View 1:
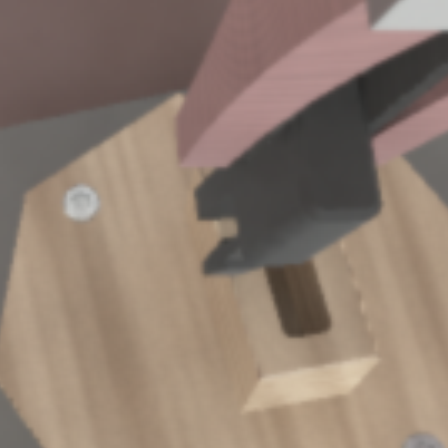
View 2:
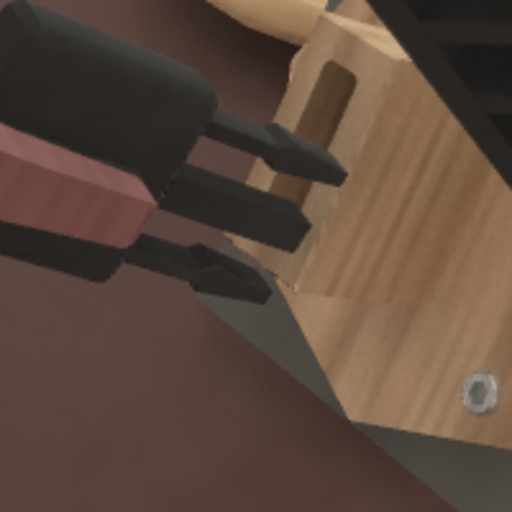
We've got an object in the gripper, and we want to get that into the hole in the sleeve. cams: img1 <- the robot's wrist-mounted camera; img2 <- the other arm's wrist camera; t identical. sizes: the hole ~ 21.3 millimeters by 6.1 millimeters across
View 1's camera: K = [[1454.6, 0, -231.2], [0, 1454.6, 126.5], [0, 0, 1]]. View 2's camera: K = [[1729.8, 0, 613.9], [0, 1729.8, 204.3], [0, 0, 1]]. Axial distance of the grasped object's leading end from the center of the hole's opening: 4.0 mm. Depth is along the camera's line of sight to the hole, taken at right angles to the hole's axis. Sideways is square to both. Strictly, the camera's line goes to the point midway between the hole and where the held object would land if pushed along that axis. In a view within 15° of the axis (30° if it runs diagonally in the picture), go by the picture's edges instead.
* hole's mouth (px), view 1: (285, 255)
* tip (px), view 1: (214, 205)
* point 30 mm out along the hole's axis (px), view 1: (322, 180)
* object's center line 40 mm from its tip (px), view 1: (322, 108)
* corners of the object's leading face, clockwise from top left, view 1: (186, 138), (225, 136), (243, 274), (203, 276)
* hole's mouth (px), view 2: (306, 149)
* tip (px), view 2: (296, 228)
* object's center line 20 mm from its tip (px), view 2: (150, 177)
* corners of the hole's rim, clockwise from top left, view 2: (327, 56), (360, 77), (286, 242), (255, 219)
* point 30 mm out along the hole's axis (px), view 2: (98, 105)
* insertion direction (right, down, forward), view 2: [0.57, 0.13, 0.81]
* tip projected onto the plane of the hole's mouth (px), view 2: (321, 232)
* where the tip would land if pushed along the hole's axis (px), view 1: (211, 214)
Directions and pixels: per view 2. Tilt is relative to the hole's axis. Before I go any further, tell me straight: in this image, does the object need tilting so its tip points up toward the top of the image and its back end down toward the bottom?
Yes
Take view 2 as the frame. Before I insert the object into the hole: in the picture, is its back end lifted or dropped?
Lifted
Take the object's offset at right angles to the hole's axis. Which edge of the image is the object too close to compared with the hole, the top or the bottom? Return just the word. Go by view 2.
bottom
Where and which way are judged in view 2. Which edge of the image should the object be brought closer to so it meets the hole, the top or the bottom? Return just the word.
top
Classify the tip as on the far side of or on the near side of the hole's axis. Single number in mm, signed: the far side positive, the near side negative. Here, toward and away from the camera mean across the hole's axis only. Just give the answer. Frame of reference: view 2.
-5
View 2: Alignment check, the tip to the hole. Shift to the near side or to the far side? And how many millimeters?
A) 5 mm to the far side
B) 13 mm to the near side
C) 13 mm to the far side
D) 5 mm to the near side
A
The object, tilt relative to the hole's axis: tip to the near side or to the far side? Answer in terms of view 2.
near side
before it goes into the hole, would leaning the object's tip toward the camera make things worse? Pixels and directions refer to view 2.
yes
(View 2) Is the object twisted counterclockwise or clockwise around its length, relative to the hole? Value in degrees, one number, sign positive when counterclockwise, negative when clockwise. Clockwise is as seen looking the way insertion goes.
-7.3
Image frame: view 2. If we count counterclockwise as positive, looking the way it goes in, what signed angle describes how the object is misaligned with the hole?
-7.3°
